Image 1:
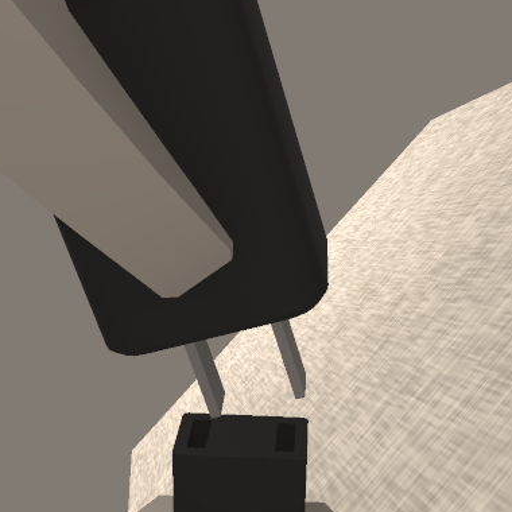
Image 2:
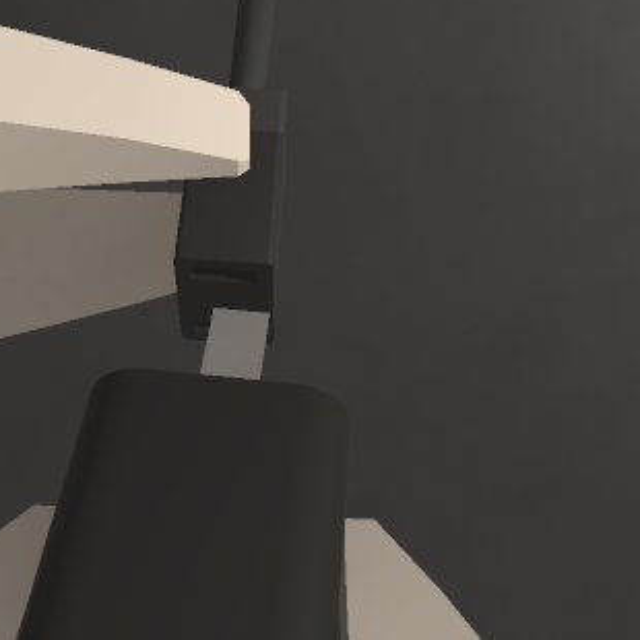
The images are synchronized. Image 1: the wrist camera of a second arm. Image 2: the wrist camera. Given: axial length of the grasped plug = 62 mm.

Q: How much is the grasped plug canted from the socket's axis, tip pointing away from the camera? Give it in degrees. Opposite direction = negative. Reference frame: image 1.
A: +1
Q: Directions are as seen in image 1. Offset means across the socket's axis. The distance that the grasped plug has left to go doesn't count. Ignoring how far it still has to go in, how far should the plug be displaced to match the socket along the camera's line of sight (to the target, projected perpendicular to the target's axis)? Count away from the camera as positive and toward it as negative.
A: -2 mm
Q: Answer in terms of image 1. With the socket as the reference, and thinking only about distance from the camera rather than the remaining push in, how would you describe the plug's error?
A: Further from the camera than the target
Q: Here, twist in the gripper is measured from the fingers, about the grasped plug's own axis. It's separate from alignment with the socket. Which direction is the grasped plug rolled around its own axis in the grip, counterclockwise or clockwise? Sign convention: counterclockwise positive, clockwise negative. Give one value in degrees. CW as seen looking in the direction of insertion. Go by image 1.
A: -1
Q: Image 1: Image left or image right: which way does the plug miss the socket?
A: Image right
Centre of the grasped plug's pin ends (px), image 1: [260, 397]
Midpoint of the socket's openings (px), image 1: [242, 435]
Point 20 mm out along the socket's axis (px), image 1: [244, 310]
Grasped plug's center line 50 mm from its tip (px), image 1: [148, 73]
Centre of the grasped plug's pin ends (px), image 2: [240, 353]
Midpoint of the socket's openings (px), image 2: [225, 303]
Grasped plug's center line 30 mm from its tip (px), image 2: [202, 573]
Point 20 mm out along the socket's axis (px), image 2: [208, 466]
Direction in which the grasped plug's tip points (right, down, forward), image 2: [0.11, -0.55, 0.83]
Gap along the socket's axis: 5 mm
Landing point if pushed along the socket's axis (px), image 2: [244, 314]
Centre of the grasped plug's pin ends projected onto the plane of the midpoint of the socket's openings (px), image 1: [259, 427]
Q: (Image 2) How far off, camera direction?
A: 2 mm too far from the camera.
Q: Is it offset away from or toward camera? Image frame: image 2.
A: Away
